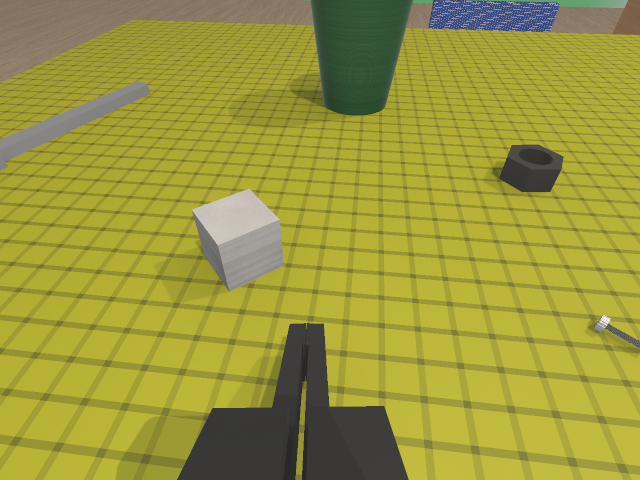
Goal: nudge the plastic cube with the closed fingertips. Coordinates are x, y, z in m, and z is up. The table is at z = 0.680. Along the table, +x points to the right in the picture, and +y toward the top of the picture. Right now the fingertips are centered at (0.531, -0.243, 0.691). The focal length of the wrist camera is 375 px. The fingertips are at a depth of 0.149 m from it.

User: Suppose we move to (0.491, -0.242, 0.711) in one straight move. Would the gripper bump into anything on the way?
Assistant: No

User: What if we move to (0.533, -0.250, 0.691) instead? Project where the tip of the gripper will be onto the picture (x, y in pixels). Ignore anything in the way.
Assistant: (311, 353)

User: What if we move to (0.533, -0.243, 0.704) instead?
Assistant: (310, 319)

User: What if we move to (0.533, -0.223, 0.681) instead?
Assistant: (313, 314)

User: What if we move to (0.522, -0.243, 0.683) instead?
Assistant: (285, 351)

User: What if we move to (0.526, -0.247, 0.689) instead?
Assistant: (293, 351)

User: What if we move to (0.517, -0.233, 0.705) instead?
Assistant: (271, 298)

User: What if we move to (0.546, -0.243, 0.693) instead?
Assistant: (345, 336)
